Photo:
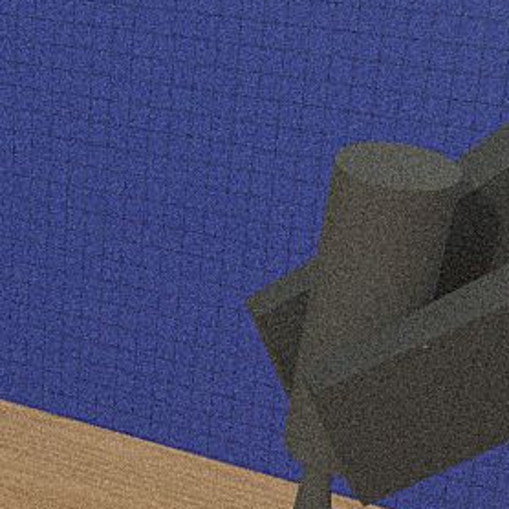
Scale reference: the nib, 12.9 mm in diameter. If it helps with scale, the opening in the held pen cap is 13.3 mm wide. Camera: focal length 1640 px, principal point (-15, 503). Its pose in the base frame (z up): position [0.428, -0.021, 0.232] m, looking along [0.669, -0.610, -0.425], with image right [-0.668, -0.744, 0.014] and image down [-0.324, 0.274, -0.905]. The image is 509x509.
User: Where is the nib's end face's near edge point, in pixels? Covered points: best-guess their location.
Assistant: (316, 470)
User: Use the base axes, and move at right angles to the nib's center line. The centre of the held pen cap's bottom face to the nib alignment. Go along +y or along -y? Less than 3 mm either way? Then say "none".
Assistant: +y
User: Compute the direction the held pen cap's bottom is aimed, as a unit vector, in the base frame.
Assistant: [0.14, -0.07, -0.99]
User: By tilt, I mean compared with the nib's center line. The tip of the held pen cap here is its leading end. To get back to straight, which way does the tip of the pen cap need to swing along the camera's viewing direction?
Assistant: Toward the camera
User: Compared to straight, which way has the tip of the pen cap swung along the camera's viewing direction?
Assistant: Away from the camera
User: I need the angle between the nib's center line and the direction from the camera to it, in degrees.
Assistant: 67
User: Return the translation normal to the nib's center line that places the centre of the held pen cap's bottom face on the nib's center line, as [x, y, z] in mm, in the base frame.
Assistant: [0.1, 4.8, 0.0]
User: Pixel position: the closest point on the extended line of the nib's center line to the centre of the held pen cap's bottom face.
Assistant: (318, 456)
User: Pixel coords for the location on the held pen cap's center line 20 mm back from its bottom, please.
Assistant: (364, 327)
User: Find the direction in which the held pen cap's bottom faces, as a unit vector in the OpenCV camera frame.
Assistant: [-0.06, 0.83, 0.56]
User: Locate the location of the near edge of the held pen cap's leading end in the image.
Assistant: (335, 477)
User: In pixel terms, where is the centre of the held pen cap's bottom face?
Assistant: (339, 448)
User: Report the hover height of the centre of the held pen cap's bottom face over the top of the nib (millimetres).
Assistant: 1.4
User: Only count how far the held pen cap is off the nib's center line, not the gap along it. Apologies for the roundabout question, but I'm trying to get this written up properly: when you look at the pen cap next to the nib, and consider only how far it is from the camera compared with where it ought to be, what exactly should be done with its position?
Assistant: Move it closer to the camera
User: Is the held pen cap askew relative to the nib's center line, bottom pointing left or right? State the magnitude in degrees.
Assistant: 4° left
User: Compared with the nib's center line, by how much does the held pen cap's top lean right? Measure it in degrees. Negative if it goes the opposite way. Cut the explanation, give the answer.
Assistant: 4
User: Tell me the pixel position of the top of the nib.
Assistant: (317, 465)
